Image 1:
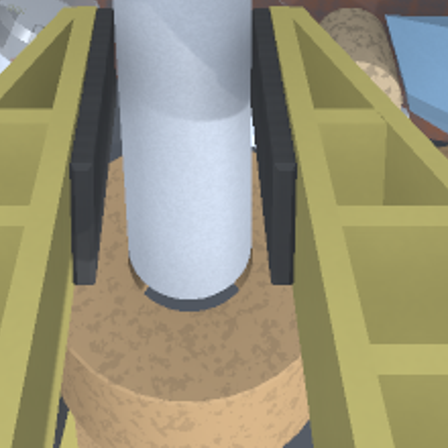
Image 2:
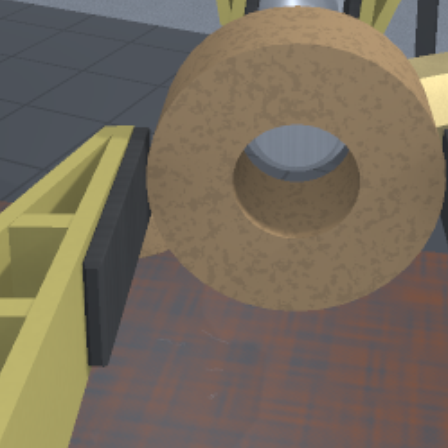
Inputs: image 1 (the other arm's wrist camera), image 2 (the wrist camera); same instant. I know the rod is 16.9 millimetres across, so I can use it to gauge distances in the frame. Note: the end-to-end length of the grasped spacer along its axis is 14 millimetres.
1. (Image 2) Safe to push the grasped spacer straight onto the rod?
Yes. It's lined up and straight, so guide it straight on.
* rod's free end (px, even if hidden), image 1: (190, 251)
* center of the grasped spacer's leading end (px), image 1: (190, 252)
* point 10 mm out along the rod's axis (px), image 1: (191, 302)
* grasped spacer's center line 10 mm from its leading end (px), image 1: (191, 303)
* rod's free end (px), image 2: (296, 128)
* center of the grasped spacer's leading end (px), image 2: (296, 130)
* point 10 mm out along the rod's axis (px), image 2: (296, 163)
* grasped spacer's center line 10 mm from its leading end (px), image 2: (296, 166)
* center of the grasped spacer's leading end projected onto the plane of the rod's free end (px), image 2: (296, 129)
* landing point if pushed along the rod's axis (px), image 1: (190, 250)
